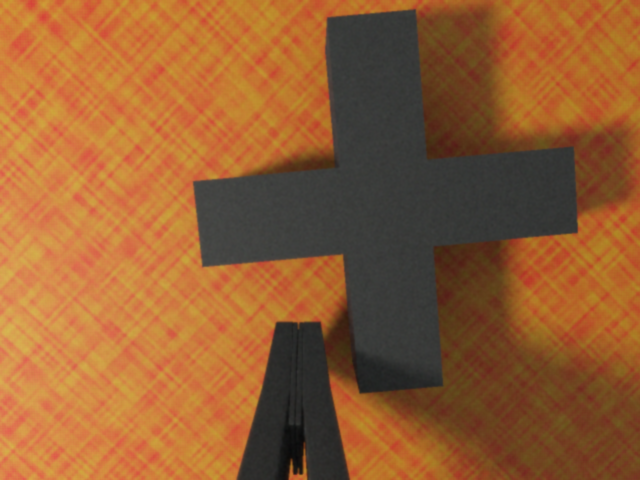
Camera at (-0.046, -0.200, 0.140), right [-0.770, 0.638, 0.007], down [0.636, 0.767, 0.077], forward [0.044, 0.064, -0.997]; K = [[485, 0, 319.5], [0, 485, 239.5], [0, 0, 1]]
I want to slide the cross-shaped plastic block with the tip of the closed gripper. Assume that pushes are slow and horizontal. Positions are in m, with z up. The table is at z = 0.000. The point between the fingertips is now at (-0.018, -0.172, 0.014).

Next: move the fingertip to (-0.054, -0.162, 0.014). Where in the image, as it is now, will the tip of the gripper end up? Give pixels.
(431, 292)

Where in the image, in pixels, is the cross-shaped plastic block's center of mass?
(379, 206)

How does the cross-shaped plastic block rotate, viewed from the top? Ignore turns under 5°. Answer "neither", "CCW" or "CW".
CCW
